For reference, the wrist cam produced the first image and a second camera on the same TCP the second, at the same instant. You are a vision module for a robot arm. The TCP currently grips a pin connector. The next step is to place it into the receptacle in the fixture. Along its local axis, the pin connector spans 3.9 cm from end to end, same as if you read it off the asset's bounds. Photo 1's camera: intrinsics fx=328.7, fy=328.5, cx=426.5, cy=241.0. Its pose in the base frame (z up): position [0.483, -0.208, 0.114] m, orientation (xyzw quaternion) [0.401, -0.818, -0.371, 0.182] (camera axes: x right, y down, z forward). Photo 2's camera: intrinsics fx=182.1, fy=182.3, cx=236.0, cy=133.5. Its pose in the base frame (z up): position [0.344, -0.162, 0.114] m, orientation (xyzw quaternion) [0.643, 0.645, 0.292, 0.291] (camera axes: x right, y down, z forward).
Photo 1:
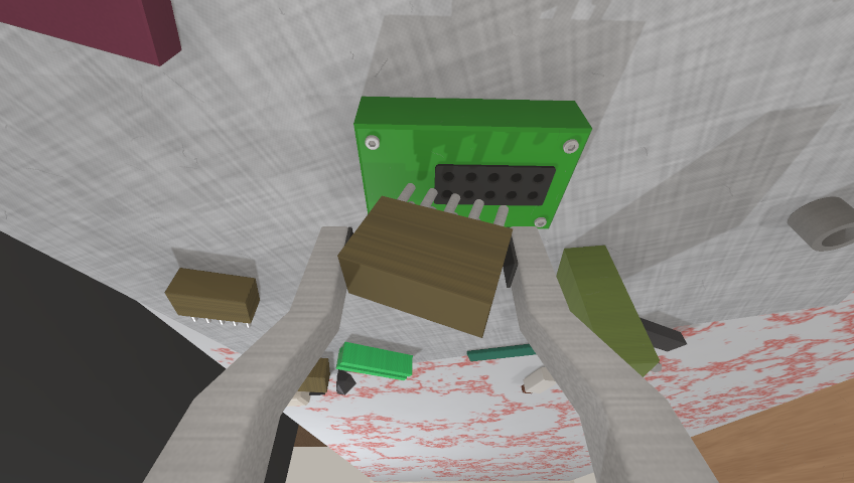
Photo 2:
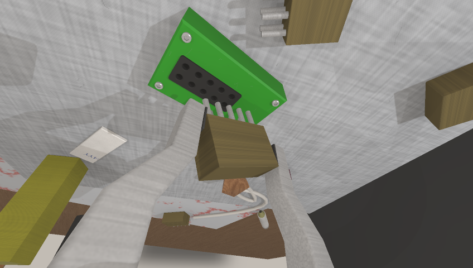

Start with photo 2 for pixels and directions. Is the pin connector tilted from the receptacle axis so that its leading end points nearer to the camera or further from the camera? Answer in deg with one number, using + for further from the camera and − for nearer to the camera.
-11.5

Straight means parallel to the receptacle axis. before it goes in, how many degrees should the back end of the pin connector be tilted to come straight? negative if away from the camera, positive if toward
+11.5°

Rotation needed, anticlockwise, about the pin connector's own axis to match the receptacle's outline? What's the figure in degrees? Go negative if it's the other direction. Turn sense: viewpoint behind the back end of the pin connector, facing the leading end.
-1.2

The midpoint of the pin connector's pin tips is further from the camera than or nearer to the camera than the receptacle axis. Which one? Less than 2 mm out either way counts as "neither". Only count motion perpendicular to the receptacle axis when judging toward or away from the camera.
Further

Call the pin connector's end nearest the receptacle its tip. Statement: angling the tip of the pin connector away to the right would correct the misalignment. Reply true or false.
true

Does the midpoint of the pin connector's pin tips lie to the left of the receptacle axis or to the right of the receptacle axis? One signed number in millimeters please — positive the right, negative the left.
12.3
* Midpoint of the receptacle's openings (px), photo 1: (492, 187)
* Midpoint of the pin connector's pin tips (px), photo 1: (455, 206)
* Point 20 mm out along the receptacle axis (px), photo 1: (500, 227)
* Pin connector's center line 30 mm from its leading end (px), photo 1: (423, 272)
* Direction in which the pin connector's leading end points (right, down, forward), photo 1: [0.35, -0.68, 0.64]
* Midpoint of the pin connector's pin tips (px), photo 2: (224, 110)
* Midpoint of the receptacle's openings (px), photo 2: (206, 87)
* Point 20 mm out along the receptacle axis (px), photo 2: (202, 109)
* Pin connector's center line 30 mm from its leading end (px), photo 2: (237, 156)
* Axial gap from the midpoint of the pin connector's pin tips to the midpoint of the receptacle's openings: 10.6 mm
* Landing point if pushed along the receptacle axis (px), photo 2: (225, 99)
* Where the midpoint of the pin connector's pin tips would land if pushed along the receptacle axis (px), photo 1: (453, 186)

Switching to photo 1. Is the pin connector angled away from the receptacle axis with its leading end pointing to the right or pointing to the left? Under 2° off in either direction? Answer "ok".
Right
